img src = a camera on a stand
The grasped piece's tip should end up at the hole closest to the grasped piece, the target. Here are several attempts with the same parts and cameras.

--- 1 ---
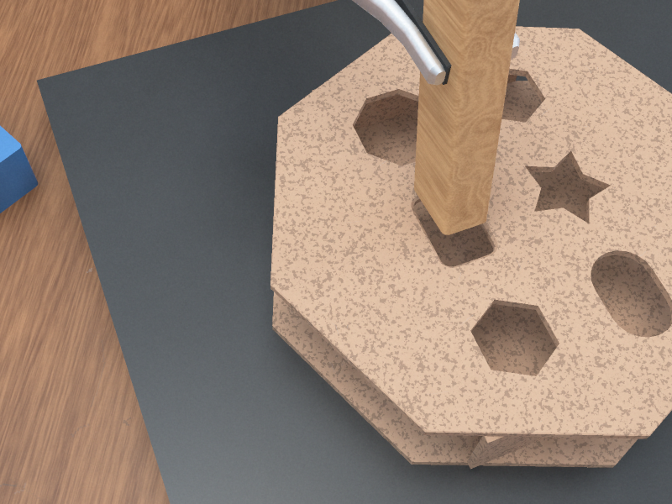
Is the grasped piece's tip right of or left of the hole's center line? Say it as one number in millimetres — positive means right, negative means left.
-4
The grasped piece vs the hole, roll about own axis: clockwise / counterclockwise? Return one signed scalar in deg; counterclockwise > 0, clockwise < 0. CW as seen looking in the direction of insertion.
0
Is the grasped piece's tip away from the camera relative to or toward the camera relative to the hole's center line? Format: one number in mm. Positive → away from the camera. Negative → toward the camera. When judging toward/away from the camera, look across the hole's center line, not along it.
+5
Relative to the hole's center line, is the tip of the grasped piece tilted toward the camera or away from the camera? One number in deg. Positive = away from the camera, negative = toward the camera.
-9
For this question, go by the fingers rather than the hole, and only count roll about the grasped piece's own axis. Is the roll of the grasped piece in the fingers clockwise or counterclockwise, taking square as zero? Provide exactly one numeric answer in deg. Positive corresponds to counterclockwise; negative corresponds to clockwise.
-3

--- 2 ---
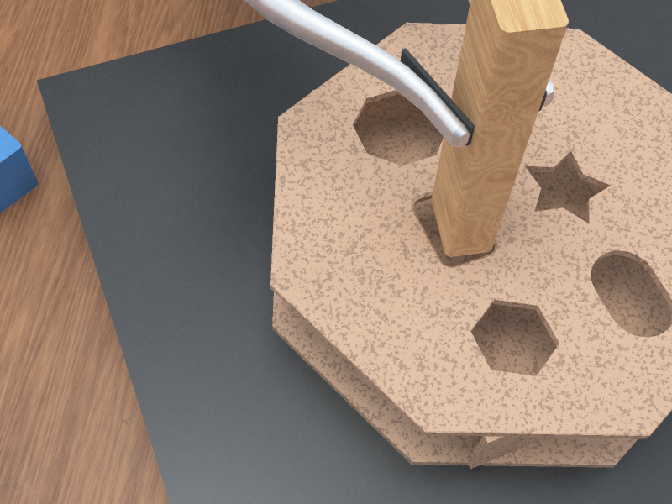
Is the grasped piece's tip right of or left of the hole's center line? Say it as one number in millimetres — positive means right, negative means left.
+2
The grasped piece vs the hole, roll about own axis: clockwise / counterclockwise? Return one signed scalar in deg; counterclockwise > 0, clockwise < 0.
-13
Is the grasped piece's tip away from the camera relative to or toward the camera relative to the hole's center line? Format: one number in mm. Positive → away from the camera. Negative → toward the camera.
+1
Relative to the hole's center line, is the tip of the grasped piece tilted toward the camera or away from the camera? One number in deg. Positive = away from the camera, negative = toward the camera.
0
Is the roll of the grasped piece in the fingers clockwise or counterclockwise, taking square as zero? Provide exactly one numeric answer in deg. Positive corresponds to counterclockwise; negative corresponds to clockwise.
-22

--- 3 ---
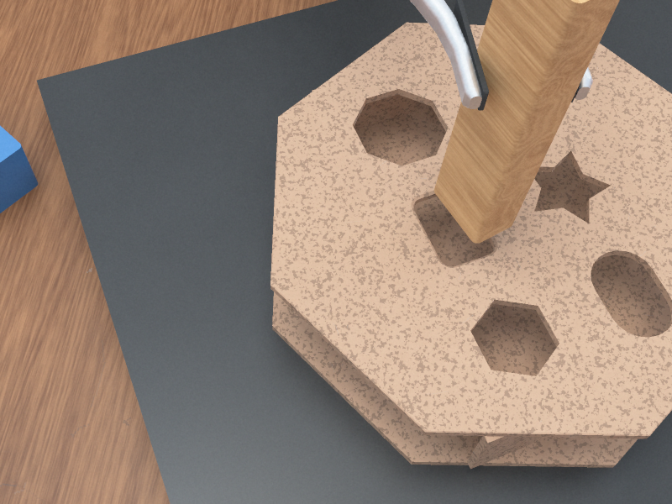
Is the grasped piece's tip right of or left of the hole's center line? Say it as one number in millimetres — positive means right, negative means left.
+4
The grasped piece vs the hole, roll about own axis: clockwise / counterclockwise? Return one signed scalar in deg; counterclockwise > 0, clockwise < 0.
+9
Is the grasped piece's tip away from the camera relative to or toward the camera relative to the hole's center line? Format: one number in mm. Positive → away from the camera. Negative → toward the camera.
+2
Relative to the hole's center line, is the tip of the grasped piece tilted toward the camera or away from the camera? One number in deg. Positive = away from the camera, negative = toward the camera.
-1
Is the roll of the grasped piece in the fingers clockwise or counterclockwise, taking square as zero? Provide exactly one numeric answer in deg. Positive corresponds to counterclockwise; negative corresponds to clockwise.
+23

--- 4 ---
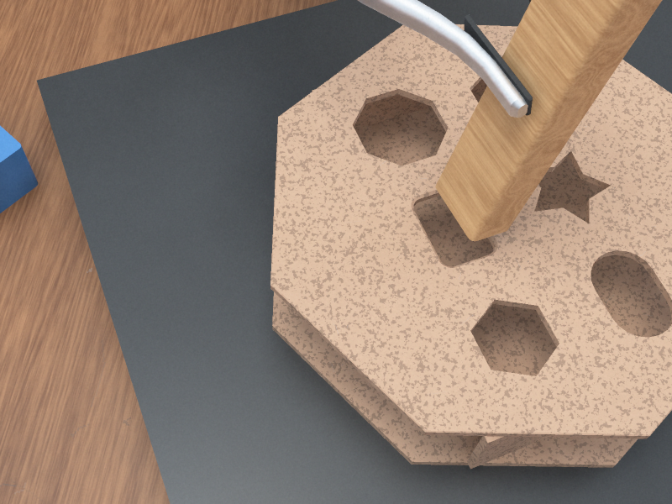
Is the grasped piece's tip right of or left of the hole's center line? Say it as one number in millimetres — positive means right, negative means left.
+4
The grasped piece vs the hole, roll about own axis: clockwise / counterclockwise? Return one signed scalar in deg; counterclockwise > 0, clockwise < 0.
+4
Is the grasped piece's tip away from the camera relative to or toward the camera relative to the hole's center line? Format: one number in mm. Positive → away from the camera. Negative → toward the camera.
+4
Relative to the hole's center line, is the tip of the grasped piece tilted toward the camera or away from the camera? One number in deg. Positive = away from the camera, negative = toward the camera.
-8
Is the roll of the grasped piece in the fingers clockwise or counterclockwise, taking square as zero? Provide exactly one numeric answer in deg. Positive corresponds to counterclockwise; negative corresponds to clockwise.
0

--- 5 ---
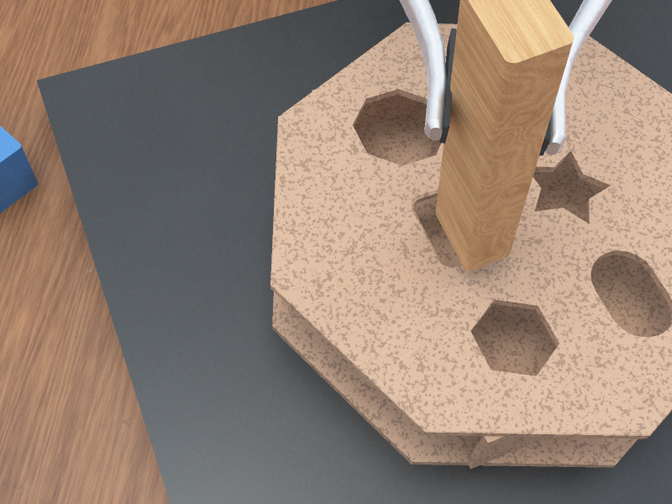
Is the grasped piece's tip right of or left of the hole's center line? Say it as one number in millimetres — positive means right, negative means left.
+7
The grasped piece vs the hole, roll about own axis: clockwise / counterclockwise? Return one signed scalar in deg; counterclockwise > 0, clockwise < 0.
-1
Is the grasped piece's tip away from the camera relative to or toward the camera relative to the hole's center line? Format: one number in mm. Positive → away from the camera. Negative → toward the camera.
-7
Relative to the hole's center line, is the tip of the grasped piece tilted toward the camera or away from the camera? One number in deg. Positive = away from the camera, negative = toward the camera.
+4
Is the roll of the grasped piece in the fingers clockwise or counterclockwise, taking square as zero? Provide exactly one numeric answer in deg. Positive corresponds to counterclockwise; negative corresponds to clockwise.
+29

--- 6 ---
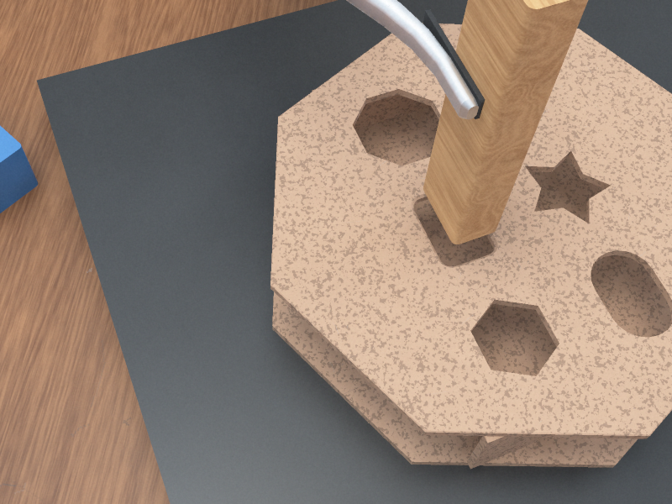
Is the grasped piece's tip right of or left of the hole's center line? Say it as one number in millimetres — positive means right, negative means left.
0
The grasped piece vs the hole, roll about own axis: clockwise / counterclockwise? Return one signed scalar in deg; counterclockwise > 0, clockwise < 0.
0
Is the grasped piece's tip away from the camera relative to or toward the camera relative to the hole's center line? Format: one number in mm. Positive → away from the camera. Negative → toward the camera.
0
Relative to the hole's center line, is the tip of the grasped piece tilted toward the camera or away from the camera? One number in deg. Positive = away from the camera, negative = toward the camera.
0
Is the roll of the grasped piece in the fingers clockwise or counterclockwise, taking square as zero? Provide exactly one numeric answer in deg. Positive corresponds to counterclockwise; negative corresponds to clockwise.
0

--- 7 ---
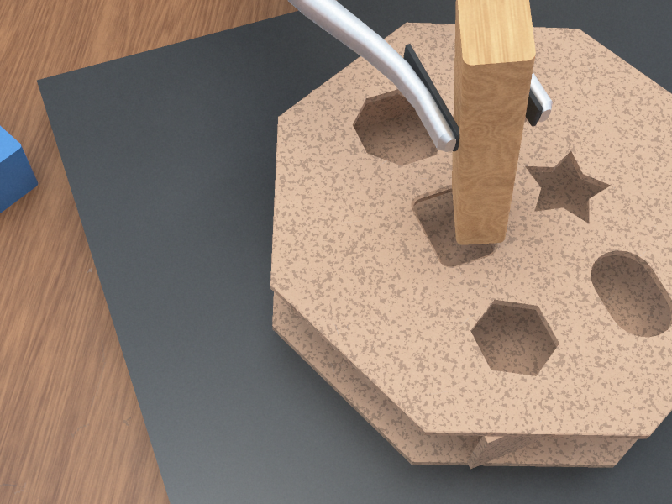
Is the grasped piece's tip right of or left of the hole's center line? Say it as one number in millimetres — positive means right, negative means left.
+7
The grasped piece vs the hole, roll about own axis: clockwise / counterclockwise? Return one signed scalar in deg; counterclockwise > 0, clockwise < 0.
-21
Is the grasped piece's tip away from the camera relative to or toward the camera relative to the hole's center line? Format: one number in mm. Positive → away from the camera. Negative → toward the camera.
+7
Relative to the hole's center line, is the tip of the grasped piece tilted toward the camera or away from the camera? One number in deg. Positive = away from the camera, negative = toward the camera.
+9
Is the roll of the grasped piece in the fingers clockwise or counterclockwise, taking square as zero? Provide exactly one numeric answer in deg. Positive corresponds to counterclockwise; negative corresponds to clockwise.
-21

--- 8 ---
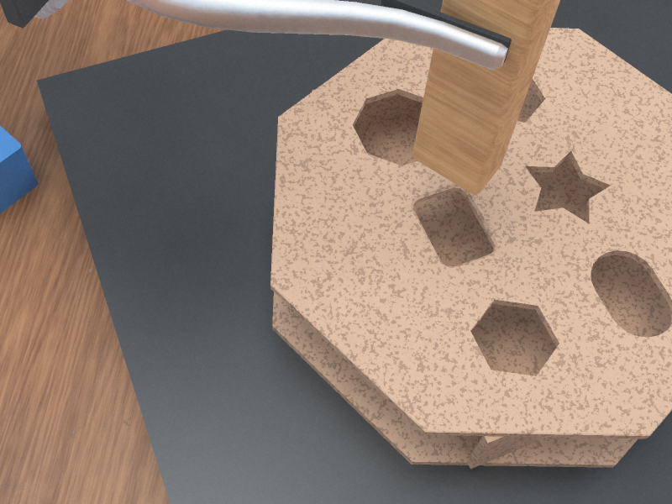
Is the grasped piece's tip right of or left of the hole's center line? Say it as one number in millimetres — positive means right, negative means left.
-6
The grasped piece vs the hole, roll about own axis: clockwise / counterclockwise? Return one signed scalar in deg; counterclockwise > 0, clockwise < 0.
+32
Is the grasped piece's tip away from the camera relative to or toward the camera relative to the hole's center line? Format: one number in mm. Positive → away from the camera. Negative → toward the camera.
+6
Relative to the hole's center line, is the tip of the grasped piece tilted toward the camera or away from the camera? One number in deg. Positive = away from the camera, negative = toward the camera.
0
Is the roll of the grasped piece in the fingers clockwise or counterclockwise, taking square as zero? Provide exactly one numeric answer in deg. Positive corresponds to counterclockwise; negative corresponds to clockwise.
-11
